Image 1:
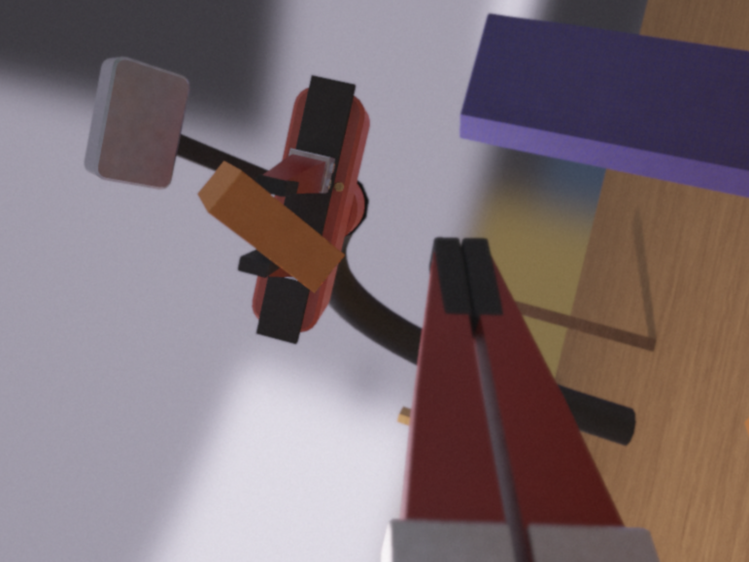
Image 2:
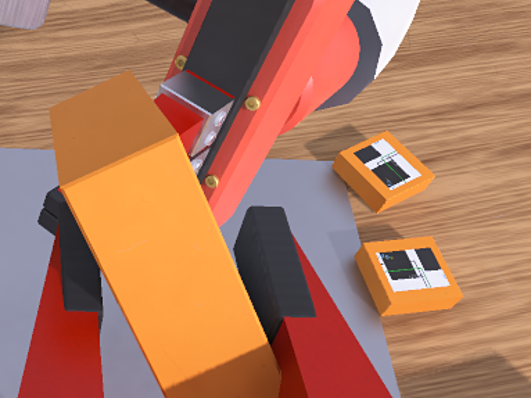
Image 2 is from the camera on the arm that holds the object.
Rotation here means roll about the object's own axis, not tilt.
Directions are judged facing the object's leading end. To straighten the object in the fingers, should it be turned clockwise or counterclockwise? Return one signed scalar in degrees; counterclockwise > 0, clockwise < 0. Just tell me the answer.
27.4
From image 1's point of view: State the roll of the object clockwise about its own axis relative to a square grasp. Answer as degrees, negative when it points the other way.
27.4
